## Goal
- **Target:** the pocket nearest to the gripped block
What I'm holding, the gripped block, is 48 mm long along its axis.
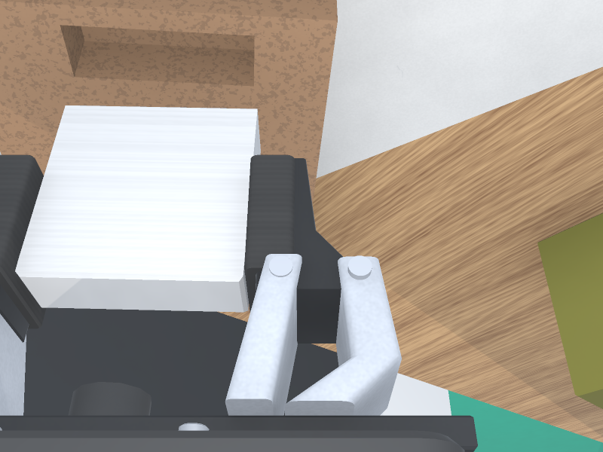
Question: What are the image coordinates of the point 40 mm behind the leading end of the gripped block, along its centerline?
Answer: (141, 263)
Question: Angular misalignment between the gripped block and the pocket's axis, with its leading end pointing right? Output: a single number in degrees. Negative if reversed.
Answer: 1
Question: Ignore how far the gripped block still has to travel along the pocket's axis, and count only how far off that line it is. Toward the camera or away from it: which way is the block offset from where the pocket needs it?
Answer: Away
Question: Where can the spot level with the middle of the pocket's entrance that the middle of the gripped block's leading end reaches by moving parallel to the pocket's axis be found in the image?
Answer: (174, 78)
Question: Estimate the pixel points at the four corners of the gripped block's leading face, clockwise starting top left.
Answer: (70, 105), (254, 108), (257, 145), (86, 142)
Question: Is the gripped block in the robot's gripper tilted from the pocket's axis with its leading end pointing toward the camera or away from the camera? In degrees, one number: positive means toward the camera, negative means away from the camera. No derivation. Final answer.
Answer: 2
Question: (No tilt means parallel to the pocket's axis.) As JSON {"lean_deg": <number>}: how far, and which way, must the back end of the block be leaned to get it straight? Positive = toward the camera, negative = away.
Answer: {"lean_deg": 2}
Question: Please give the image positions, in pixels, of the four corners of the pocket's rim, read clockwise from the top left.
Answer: (59, 24), (254, 35), (253, 86), (74, 76)
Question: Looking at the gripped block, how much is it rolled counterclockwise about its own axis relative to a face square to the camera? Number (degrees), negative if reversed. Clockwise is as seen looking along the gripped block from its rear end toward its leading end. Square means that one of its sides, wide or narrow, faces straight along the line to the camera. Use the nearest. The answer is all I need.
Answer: 16
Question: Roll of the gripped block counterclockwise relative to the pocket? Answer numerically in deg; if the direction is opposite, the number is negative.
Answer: 4
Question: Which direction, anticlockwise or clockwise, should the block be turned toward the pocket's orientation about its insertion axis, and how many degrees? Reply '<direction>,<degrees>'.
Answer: clockwise,4
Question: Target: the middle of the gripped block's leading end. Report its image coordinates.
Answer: (167, 126)
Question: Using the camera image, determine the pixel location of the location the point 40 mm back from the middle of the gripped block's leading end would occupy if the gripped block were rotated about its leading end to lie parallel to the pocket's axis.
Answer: (145, 260)
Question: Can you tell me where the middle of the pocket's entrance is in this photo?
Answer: (161, 57)
